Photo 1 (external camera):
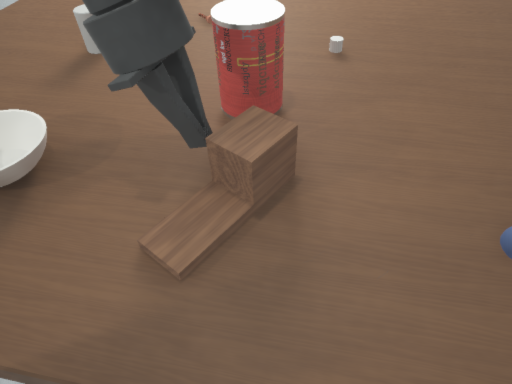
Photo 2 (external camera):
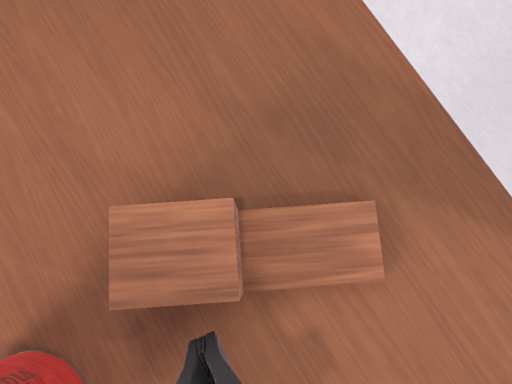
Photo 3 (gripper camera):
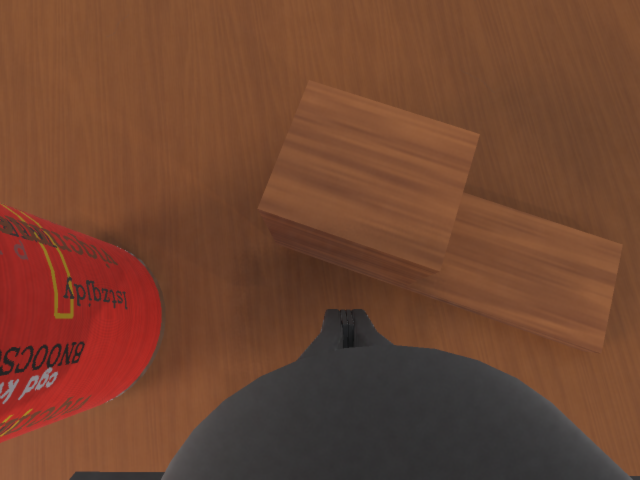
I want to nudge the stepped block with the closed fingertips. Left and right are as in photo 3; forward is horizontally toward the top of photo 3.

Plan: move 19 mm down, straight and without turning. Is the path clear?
Yes
